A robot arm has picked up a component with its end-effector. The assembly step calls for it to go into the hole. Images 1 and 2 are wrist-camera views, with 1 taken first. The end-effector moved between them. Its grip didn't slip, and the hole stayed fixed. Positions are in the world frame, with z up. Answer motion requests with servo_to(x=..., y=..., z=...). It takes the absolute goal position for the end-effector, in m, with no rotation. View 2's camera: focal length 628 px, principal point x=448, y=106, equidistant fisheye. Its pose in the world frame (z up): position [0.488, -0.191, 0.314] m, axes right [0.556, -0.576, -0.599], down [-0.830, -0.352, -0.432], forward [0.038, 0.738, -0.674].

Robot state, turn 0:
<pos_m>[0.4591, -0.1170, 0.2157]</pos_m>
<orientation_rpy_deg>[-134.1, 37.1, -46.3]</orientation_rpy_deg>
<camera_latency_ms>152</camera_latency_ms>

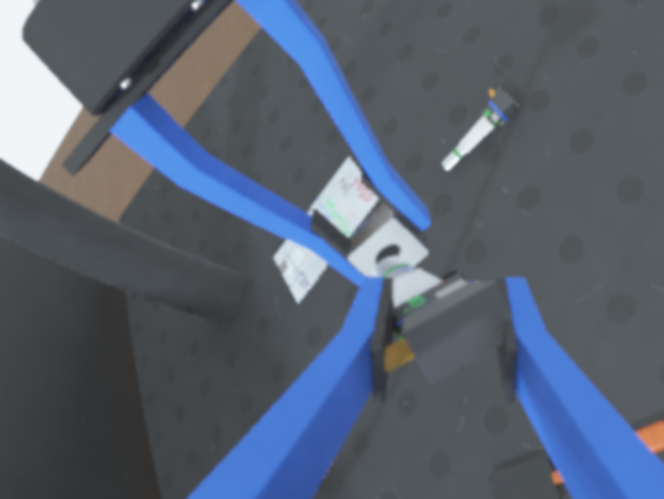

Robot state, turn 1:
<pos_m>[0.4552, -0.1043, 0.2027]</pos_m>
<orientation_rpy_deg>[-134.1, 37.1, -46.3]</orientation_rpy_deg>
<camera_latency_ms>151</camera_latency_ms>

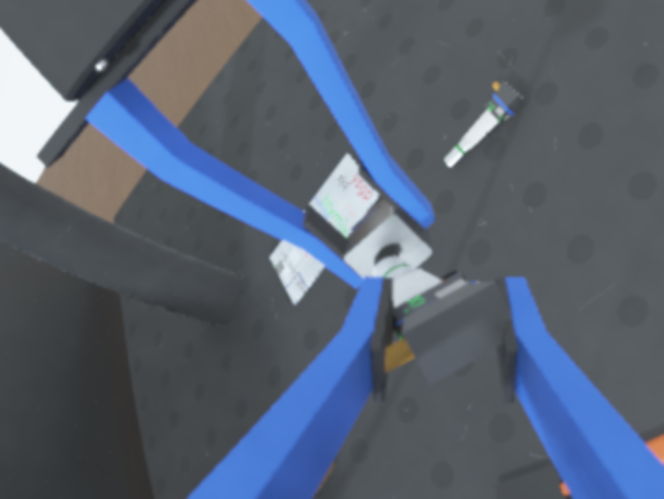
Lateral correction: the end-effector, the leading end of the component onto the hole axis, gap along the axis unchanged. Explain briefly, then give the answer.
Now at [0.4552, -0.1043, 0.2027]
Move by [-0.0002, 0.0000, -0.0001]
x: 0.4552 - 0.0002 = 0.4550
y: -0.1043 + 0.0000 = -0.1043
z: 0.2027 - 0.0001 = 0.2026
Final answer: servo_to(x=0.4550, y=-0.1043, z=0.2026)
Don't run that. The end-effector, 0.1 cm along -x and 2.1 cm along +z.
servo_to(x=0.4542, y=-0.1043, z=0.2237)
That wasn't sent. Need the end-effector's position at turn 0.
[0.4591, -0.1170, 0.2157]
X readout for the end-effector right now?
0.4552 m
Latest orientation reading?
[-134.1, 37.1, -46.3]
